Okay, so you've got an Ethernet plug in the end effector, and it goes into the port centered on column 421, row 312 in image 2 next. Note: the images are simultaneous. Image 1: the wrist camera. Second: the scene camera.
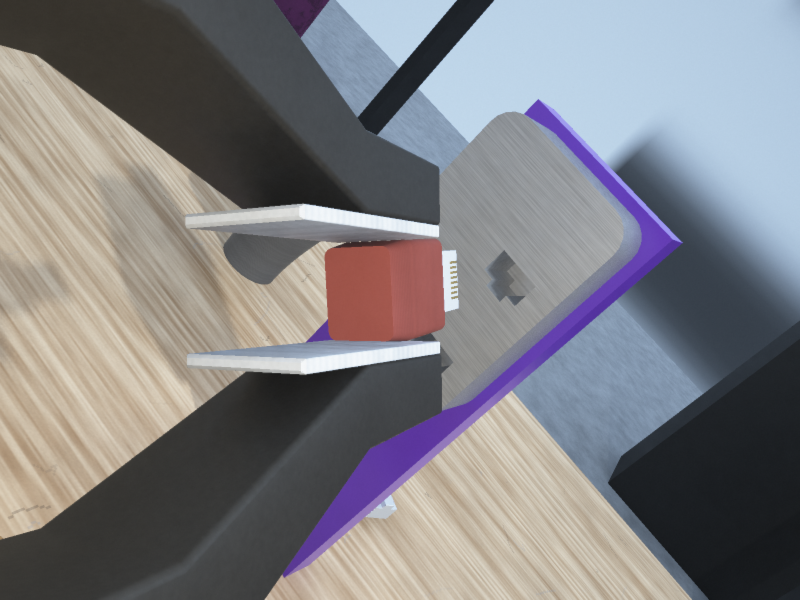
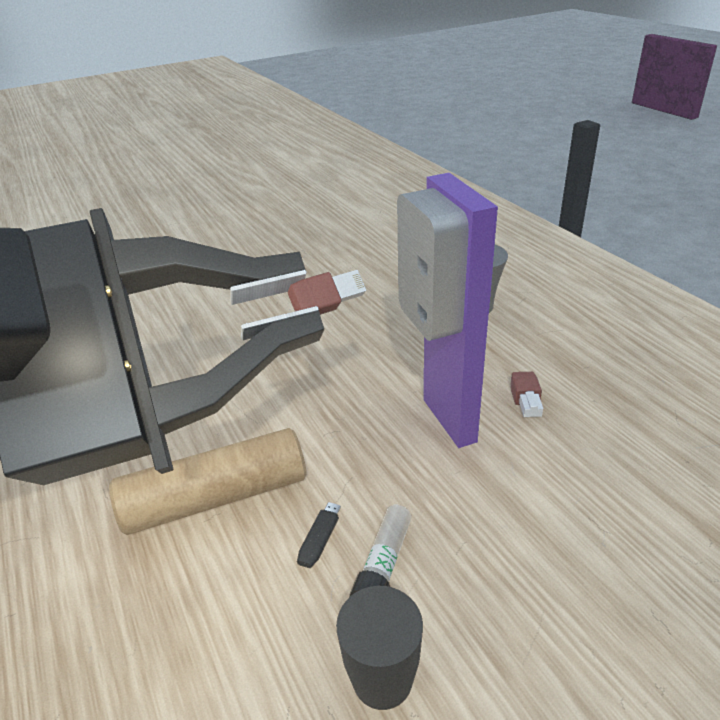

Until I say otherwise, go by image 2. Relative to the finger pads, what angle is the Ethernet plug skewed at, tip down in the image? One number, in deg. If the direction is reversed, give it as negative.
-5
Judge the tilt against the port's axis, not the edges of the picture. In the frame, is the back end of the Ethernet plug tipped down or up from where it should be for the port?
down
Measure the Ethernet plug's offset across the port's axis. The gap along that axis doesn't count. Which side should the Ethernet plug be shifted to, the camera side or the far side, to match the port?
The far side, 14.9 mm.
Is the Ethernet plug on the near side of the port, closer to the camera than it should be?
Yes
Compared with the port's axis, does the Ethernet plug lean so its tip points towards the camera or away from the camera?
Away
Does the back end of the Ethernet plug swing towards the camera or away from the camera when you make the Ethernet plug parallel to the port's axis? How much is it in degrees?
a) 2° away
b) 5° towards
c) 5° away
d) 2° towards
c
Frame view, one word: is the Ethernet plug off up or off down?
up
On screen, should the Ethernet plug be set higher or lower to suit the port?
lower
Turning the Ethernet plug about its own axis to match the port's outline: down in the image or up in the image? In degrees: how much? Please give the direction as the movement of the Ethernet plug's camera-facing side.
Up, 41°
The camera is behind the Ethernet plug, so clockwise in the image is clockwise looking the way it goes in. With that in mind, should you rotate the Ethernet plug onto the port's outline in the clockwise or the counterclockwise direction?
Rotate it in the counterclockwise direction.
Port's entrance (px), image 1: (430, 352)
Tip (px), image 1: (442, 279)
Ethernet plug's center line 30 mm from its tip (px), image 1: (374, 291)
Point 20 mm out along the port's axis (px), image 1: (390, 358)
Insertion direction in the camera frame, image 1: [0.50, 0.01, 0.86]
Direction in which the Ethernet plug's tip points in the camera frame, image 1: [0.44, -0.08, 0.90]
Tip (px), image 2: (360, 282)
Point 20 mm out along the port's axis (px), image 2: (387, 321)
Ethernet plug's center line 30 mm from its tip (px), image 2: (305, 299)
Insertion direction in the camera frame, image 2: [0.93, -0.25, 0.26]
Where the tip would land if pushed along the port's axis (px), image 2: (422, 268)
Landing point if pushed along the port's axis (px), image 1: (505, 282)
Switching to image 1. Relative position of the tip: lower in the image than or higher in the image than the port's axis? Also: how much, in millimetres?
Higher, 16.3 mm
